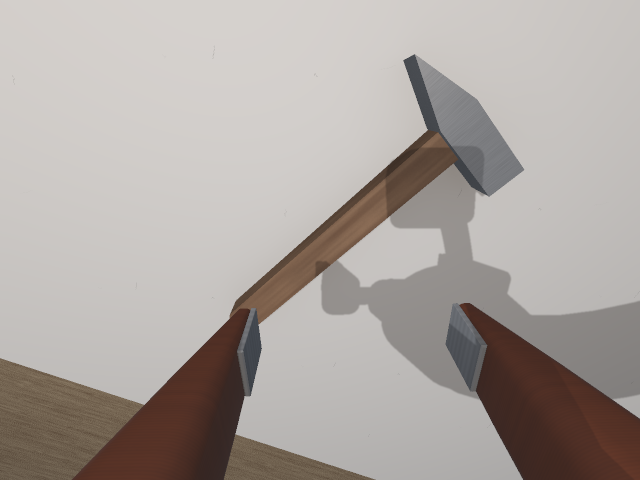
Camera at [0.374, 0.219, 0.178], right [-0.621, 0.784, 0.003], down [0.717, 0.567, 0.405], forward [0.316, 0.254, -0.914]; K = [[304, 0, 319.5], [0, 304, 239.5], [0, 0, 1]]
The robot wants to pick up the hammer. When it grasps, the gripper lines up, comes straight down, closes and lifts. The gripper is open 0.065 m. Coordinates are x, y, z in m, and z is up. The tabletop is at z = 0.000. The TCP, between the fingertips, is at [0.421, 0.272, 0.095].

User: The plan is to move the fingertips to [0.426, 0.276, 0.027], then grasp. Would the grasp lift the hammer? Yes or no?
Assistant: No

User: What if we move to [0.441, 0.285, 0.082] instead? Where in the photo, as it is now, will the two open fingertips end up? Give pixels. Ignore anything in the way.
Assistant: [264, 354] and [422, 350]

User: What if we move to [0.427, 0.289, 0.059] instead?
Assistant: [297, 303] and [434, 300]

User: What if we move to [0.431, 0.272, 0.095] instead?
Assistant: [243, 346] and [426, 342]

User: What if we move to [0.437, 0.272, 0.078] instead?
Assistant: [244, 326] and [402, 322]
